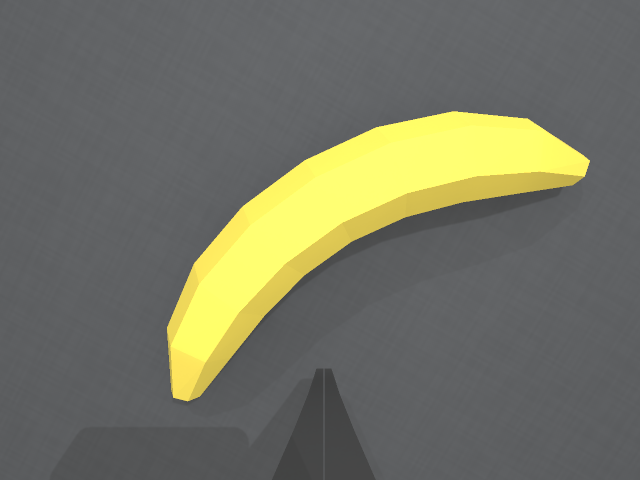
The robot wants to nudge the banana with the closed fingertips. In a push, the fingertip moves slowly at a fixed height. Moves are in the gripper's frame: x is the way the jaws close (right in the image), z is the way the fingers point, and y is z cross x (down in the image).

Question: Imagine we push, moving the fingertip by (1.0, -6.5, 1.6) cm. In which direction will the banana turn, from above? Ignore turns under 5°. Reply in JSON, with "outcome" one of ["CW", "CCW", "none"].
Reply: {"outcome": "none"}
